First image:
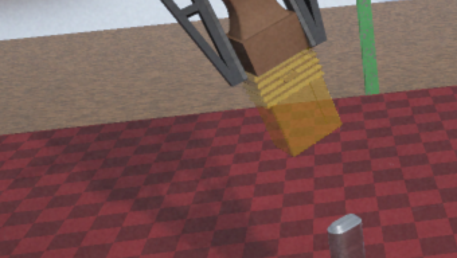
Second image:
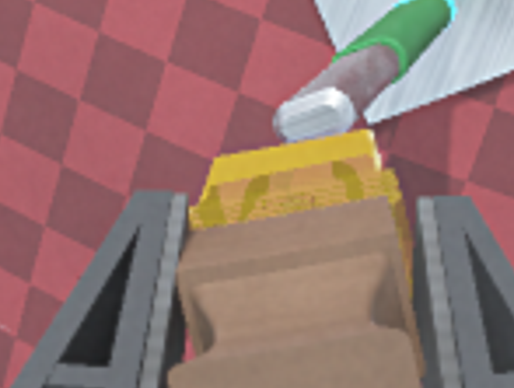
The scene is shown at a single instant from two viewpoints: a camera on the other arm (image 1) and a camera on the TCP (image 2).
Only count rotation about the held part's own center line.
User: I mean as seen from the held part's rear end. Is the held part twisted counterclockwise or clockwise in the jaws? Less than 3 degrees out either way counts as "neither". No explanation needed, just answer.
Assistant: counterclockwise
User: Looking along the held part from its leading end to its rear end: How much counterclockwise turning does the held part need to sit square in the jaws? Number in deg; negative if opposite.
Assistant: +12
